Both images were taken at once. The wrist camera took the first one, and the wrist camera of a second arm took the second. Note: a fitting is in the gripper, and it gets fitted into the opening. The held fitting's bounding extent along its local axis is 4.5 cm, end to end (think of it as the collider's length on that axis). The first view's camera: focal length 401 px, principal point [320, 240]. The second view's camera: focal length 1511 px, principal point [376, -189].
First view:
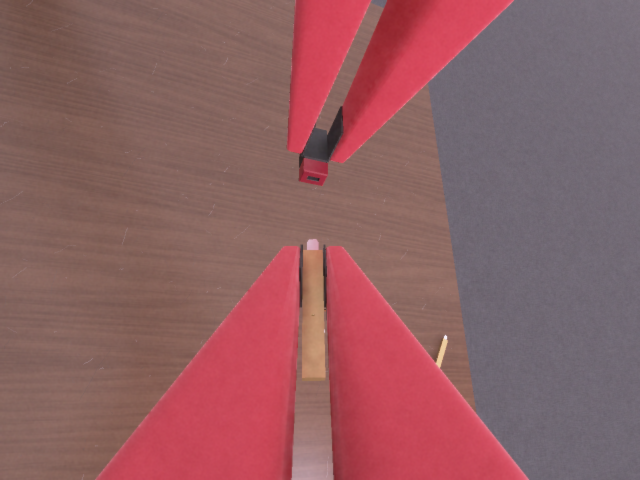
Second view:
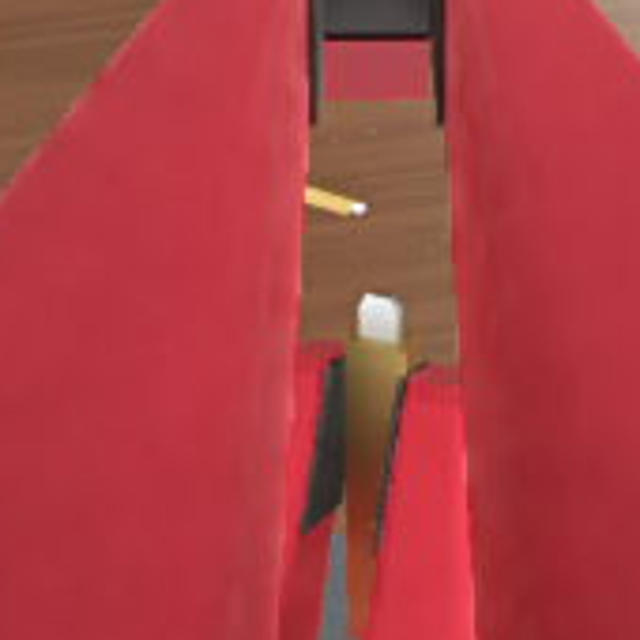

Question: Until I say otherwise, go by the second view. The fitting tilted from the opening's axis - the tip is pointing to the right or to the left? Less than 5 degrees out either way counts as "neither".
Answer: neither
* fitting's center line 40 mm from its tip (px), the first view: [313, 362]
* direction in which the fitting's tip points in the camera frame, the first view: [-0.02, -0.84, 0.54]
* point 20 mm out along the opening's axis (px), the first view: [313, 224]
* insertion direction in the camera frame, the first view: [-0.01, -0.84, 0.54]
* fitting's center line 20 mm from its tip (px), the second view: [380, 455]
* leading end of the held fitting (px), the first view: [312, 239]
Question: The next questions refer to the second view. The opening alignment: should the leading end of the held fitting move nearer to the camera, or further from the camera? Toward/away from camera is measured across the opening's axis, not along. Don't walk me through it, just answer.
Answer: nearer
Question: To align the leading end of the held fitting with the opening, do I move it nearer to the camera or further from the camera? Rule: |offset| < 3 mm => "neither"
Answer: neither
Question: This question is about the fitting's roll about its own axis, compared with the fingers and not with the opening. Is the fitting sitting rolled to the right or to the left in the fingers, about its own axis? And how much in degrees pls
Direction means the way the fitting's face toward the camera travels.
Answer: Unclear from this view: somewhere between 26 degrees left and 5 degrees right. A closer look or another angle would help.
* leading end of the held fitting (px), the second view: [379, 294]
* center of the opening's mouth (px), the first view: [313, 178]
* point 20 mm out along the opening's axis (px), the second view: [376, 264]
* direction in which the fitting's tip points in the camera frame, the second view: [0.00, -0.93, -0.37]
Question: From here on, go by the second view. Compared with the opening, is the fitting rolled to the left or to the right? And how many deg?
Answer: Can't tell exactly from this view: probably between 25 degrees left and 6 degrees right. A closer look or another angle would help.
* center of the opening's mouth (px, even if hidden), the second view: [376, 81]
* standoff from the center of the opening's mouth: 24.9 mm
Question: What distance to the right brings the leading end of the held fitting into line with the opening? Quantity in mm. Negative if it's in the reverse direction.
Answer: -0.3
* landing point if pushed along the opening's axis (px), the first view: [312, 181]
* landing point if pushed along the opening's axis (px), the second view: [379, 71]
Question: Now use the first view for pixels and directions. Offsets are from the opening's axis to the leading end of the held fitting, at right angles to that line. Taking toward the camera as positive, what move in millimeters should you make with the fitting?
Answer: 1.7 mm
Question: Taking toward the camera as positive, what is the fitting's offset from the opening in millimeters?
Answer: -1.7 mm
